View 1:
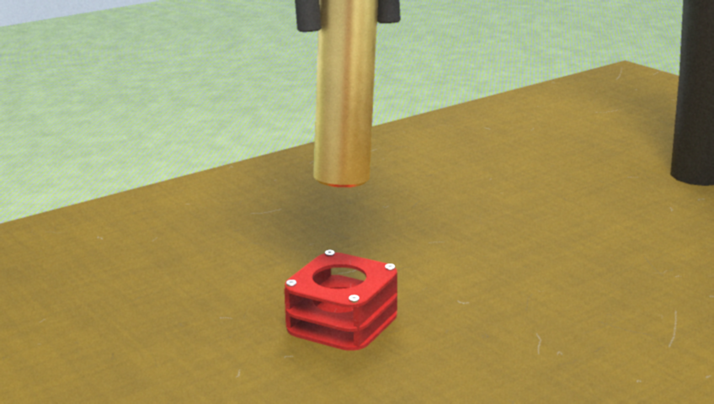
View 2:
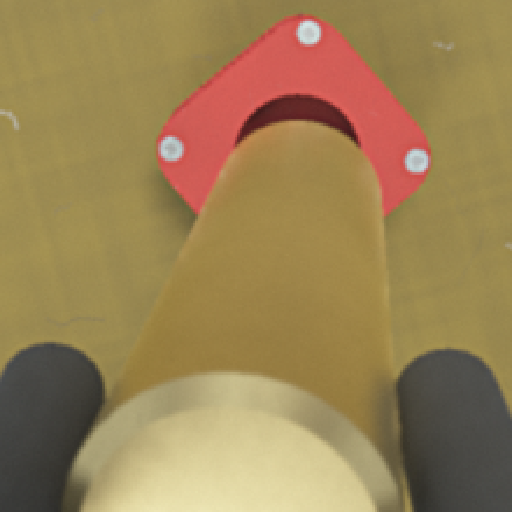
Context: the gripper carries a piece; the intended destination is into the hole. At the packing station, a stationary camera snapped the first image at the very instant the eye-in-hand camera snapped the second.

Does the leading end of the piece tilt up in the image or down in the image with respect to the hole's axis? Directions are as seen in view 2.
up

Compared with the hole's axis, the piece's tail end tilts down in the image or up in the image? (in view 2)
down

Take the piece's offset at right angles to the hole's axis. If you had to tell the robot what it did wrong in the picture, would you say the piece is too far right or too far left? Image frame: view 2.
I'd say it's too far left.

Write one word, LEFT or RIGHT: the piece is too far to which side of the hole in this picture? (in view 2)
LEFT
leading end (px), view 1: (341, 180)
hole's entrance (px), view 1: (339, 276)
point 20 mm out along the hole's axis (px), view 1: (338, 243)
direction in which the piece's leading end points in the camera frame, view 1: [-0.04, 0.95, 0.30]
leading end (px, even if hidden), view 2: (298, 199)
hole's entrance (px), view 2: (297, 158)
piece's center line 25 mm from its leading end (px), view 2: (290, 241)
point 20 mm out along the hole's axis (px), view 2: (301, 172)
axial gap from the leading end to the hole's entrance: 56.5 mm
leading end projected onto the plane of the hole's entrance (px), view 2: (289, 152)
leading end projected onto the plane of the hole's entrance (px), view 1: (343, 276)

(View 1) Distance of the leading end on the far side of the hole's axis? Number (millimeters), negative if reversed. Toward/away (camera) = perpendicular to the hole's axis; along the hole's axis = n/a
-0.5
